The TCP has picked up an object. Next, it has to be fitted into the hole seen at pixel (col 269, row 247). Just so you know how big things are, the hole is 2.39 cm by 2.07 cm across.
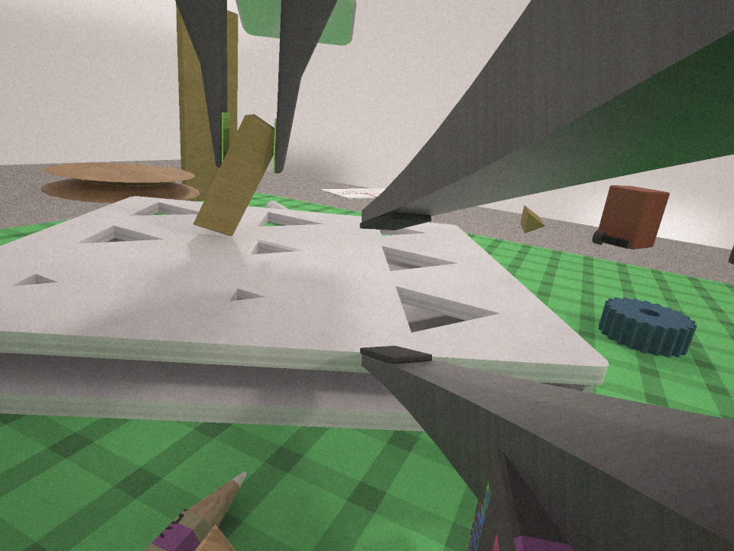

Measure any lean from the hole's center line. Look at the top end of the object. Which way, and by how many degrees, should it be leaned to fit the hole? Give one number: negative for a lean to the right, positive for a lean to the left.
+24°

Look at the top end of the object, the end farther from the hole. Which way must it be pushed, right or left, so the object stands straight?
Left

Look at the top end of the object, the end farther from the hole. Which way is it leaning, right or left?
Right

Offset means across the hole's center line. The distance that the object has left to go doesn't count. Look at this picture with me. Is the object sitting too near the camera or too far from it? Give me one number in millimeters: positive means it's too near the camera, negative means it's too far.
-19.7 mm

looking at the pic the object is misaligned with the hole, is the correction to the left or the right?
to the right
